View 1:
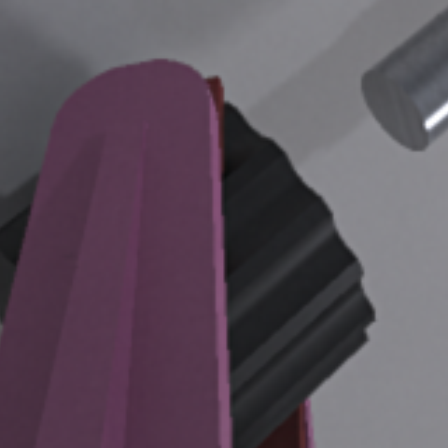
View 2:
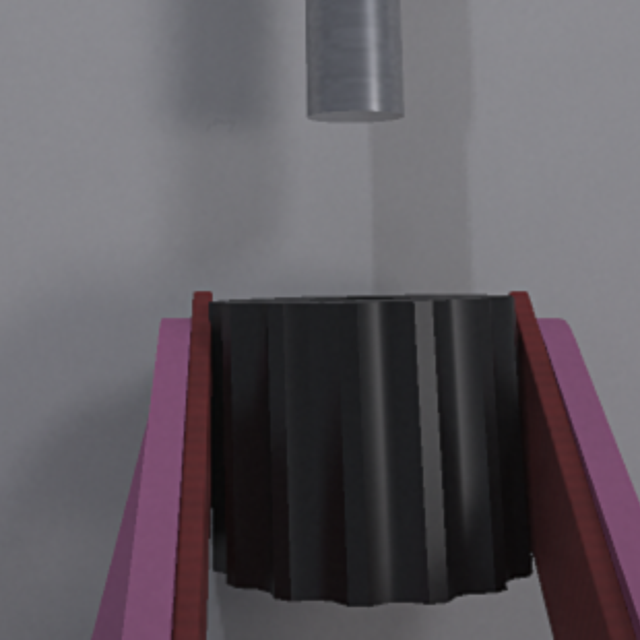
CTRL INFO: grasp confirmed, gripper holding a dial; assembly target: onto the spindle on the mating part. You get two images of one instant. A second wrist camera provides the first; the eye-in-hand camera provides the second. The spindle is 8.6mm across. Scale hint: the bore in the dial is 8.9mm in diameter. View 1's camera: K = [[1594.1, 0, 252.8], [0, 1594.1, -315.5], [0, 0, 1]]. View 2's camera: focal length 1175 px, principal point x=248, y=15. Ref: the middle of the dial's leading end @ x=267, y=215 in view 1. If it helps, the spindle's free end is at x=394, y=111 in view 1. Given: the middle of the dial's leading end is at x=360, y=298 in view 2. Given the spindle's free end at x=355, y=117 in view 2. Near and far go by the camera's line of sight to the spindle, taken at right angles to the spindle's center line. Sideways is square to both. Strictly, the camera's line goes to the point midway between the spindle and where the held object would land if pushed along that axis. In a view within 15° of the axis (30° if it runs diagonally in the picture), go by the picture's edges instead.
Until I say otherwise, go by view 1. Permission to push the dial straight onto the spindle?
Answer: Yes. It's lined up and straight, so push it straight on.
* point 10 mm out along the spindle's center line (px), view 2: x=358, y=231
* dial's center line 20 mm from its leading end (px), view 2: x=370, y=548
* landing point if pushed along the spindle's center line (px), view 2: x=355, y=117
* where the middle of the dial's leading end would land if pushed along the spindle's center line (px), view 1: x=394, y=110
